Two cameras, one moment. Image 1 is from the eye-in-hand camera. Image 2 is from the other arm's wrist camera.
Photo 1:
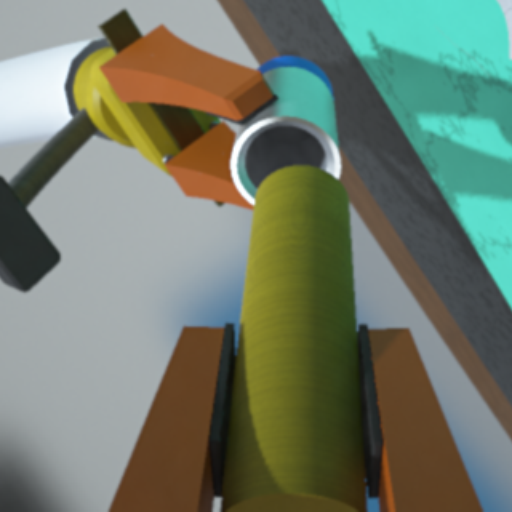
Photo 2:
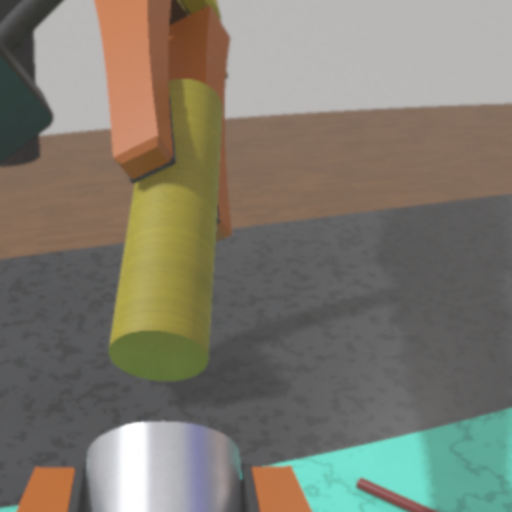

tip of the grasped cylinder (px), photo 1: (301, 205)
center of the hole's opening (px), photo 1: (285, 166)
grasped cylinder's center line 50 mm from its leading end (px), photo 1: (297, 376)
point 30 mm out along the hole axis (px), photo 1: (283, 226)
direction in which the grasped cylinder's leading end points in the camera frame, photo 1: [-0.02, -0.47, 0.88]
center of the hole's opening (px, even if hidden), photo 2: (163, 458)
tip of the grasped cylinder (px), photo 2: (158, 357)
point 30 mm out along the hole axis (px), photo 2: (162, 328)
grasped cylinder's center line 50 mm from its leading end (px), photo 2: (176, 184)
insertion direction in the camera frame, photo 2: [0.02, 0.73, -0.68]
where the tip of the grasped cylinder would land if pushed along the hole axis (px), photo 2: (158, 470)
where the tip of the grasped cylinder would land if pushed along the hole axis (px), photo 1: (301, 155)
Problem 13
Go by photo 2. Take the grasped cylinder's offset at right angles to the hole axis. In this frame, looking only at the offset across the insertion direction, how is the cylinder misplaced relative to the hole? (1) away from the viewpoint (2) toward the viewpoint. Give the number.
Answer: 1
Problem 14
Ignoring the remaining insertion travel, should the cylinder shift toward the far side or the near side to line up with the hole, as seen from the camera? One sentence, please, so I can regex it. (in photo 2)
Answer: It should shift toward the near side.
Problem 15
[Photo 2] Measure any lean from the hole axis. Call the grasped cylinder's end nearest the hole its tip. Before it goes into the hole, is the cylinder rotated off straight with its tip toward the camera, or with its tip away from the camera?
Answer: It's rotated with its tip away from the camera.
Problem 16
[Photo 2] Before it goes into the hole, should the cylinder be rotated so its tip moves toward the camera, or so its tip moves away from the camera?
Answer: It should be rotated so its tip moves toward the camera.
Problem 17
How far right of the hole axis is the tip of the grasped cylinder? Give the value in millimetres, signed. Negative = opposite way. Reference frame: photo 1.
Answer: 4.0
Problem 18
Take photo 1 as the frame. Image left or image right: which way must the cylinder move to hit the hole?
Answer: Image left
